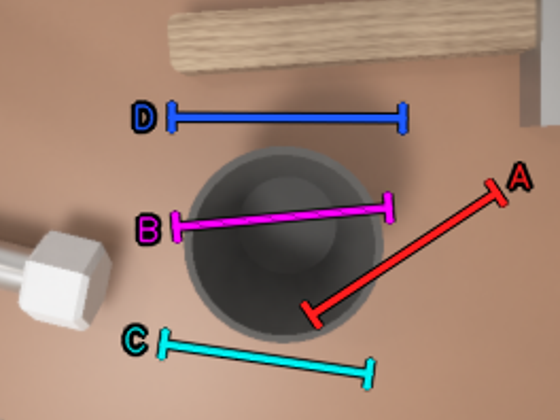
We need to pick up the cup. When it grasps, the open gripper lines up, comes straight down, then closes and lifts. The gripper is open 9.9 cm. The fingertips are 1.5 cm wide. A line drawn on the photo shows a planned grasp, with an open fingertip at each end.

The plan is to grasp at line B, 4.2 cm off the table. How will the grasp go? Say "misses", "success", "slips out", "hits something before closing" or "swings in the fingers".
success
